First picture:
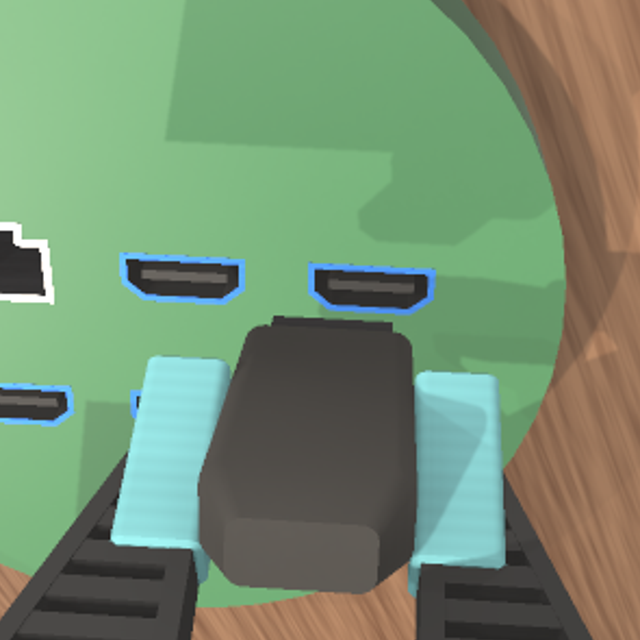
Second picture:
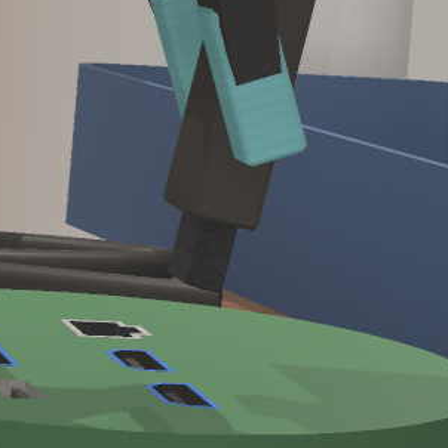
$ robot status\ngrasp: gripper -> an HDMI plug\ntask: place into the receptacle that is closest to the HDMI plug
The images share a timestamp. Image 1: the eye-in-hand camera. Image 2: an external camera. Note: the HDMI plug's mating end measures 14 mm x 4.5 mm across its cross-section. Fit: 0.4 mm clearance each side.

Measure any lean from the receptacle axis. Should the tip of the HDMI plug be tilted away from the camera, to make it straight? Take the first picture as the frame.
No
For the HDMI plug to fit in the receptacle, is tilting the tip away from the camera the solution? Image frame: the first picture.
No
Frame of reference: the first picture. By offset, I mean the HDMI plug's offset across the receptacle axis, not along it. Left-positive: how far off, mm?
4.3 mm
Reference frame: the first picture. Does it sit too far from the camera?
No.
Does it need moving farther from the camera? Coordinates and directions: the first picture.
Yes.
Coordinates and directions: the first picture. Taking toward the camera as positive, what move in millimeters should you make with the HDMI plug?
-1.3 mm
